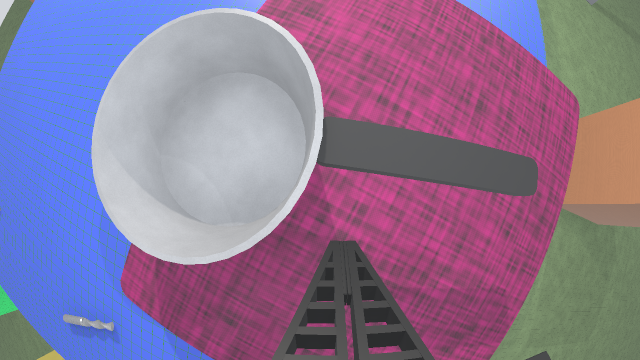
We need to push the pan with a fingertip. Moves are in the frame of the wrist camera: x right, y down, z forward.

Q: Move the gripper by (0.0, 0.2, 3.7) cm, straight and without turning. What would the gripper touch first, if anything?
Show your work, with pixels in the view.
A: Path of the gripper's tip: (342, 246) to (337, 235)
Height above the table: 5.9 cm to 2.2 cm
Nothing is in the way.
Answer: Nothing
